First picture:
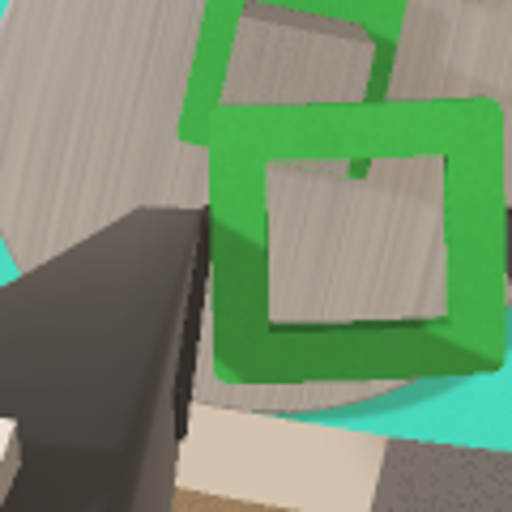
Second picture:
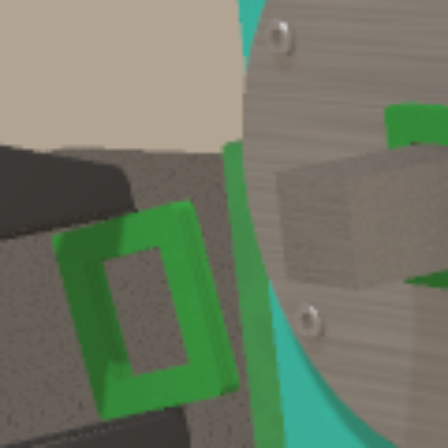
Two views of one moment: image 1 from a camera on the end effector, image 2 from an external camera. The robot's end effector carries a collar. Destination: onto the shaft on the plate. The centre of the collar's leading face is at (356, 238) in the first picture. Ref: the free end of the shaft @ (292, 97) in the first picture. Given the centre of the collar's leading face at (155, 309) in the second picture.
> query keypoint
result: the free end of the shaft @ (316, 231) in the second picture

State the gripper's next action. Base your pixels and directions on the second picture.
Swing the collar's rear end 5.3 deg away from the camera, pivoting on its leading end. Turn it 13.5 deg clockwise, as seen from its rear end. Shift the collar 6 mm up in the image and 12 mm toward the camera. Then guide it straight on.
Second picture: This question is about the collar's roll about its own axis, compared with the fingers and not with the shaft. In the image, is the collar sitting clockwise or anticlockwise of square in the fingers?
anticlockwise
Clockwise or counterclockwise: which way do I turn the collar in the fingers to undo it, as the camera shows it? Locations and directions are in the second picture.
clockwise
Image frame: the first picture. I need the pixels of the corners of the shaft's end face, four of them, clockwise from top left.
(239, 16), (375, 45), (345, 176), (209, 147)
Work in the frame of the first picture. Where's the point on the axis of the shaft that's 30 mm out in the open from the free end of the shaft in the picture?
(294, 141)
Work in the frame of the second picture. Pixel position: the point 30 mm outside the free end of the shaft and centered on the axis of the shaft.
(162, 264)
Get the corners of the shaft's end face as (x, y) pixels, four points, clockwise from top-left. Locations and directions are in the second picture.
(274, 171), (346, 179), (358, 290), (286, 280)
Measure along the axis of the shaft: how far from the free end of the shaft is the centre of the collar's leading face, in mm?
25 mm
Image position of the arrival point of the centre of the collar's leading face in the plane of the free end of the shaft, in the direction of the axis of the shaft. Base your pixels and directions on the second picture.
(281, 281)
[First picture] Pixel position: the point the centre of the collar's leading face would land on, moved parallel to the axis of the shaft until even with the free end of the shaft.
(344, 187)
